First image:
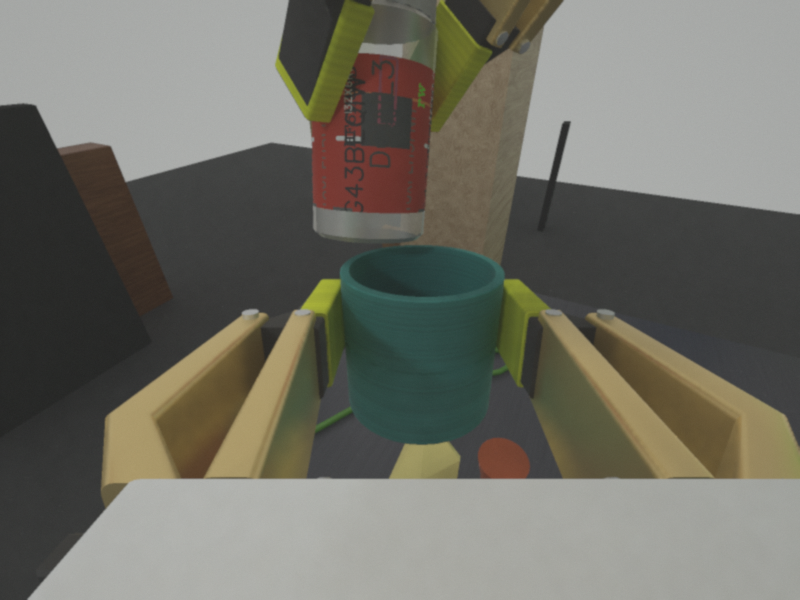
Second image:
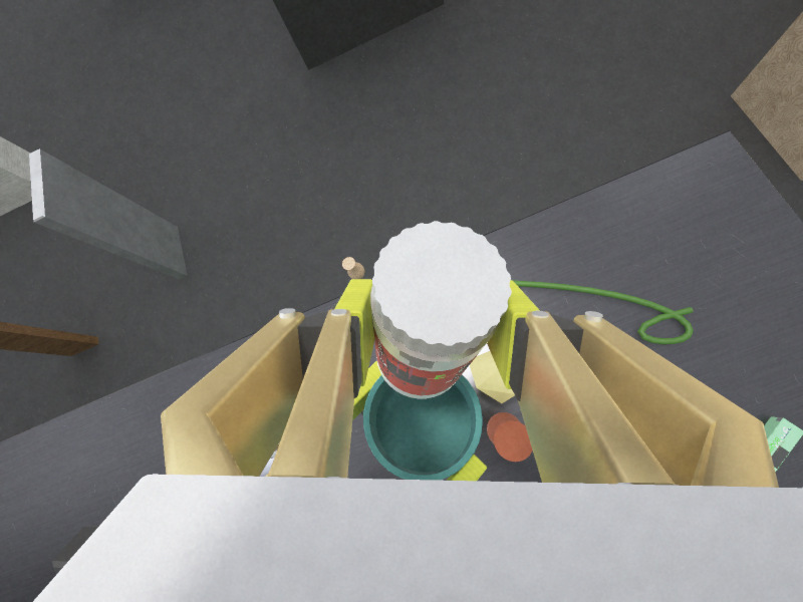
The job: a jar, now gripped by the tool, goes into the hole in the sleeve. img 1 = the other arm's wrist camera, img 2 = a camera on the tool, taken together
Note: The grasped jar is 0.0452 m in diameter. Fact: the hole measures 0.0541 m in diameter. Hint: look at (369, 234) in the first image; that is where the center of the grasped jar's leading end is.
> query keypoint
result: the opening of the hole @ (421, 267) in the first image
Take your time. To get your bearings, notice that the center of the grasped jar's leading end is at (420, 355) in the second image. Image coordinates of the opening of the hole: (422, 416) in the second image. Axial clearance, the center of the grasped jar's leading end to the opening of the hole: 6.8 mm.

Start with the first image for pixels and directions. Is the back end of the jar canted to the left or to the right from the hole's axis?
right

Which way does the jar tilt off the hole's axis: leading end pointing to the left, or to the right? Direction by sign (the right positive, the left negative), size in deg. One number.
-3

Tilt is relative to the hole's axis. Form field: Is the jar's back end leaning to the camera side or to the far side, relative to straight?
The back end leans 6° to the far side.

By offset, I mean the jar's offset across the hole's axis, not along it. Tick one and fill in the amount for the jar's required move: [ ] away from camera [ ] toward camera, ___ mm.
Toward camera, 22 mm

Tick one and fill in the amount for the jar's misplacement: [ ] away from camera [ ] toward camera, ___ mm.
Away from camera, 22 mm

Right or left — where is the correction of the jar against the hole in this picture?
Right

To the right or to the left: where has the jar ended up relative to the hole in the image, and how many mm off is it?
To the left, 21 mm
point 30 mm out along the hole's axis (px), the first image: (423, 183)
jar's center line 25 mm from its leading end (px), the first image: (370, 171)
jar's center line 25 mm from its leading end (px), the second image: (424, 340)
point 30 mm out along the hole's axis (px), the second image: (420, 410)
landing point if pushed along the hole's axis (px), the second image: (420, 358)
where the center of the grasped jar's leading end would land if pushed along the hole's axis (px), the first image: (369, 250)

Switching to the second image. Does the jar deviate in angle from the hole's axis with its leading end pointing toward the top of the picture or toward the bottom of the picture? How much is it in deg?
down, 2 degrees

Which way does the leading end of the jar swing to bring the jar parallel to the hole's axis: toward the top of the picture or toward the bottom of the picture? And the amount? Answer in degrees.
up, 2 degrees
